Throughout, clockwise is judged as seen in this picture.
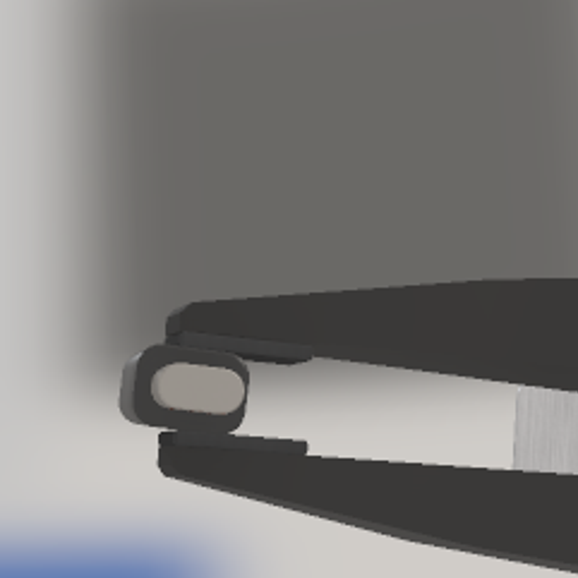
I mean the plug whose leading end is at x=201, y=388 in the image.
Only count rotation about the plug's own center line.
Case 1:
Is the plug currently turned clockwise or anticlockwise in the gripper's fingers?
Clockwise
